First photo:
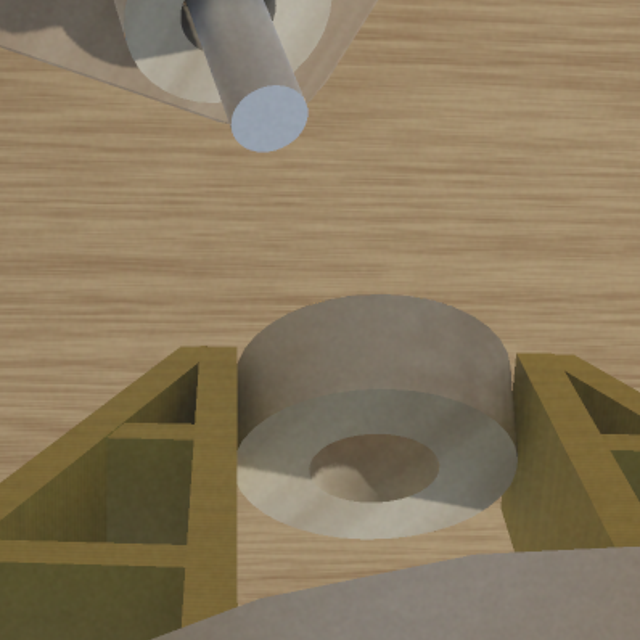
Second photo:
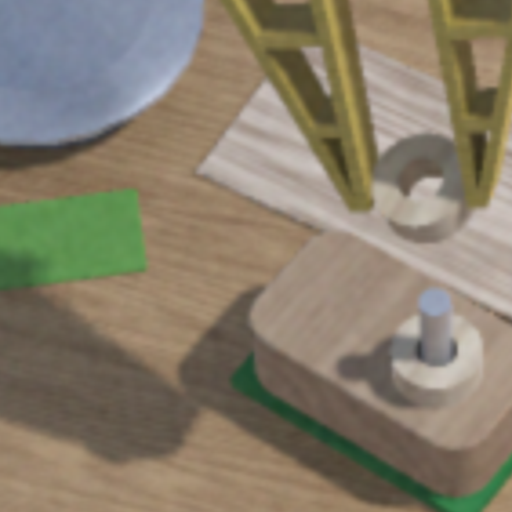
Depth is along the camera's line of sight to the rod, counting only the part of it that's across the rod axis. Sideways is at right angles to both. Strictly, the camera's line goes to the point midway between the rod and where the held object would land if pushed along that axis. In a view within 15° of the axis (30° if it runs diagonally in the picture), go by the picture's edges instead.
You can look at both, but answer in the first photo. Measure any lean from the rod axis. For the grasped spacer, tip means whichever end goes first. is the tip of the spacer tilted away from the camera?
no

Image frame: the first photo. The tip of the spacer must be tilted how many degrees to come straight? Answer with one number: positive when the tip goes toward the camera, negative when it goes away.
-7°

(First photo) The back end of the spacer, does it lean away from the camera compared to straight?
Yes

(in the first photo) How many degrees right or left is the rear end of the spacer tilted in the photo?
16° left.

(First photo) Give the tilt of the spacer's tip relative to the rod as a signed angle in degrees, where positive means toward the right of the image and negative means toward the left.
+16°

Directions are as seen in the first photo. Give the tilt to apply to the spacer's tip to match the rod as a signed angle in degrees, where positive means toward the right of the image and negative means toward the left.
-16°

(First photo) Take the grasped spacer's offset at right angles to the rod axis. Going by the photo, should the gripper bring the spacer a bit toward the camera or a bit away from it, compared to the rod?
A bit away from the camera, 1 mm.

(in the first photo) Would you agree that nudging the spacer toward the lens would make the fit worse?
Yes
